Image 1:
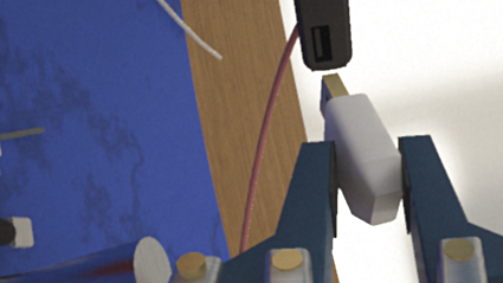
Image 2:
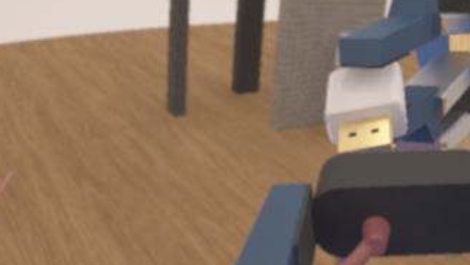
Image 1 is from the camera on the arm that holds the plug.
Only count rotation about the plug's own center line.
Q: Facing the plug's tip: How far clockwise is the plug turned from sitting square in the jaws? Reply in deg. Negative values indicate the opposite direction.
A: -9
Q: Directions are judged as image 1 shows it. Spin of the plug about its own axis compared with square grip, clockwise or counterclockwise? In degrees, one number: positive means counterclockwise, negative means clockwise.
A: -9
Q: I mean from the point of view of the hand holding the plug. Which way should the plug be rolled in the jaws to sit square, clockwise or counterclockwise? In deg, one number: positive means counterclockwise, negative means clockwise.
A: +9
